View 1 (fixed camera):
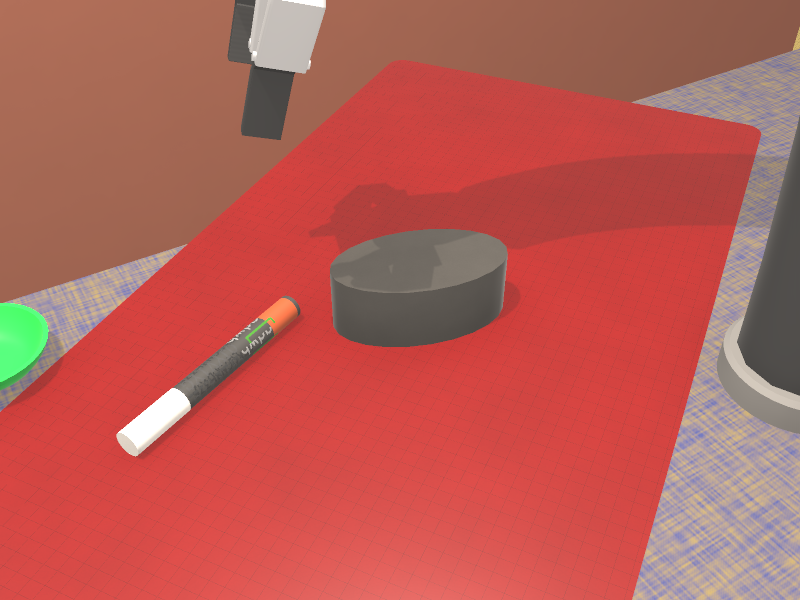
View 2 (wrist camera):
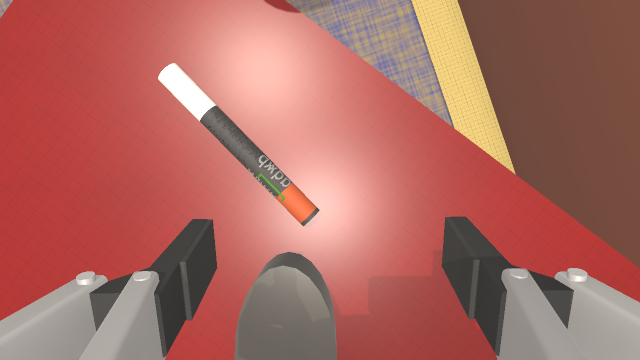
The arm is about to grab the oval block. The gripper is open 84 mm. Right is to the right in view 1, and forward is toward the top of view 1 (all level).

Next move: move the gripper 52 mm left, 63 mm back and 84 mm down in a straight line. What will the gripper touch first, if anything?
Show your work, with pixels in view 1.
Path of the gripper's tip: (252, 94) to (159, 286)
Height above the table: 151 mm to 67 mm
Nothing is in the way.
Answer: Nothing
